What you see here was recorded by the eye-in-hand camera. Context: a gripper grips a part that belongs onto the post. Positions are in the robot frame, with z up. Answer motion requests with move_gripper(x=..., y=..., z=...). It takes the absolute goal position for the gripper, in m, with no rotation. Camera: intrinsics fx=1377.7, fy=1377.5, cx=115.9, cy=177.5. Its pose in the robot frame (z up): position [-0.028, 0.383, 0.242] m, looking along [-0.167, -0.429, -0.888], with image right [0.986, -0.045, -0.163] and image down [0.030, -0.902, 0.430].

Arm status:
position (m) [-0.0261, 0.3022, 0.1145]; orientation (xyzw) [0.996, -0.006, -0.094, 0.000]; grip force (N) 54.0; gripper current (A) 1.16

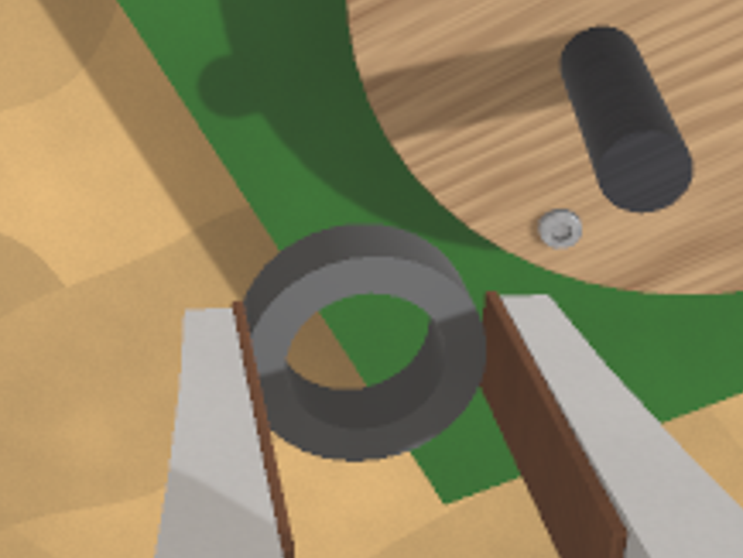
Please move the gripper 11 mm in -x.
move_gripper(x=-0.0371, y=0.3022, z=0.1145)
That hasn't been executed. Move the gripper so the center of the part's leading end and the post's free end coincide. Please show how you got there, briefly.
Now at [-0.0261, 0.3022, 0.1145]
Move by [0.0343, 0.0077, -0.0256]
x: -0.0261 + 0.0343 = 0.0082
y: 0.3022 + 0.0077 = 0.3099
z: 0.1145 - 0.0256 = 0.0889
Answer: move_gripper(x=0.0082, y=0.3099, z=0.0889)
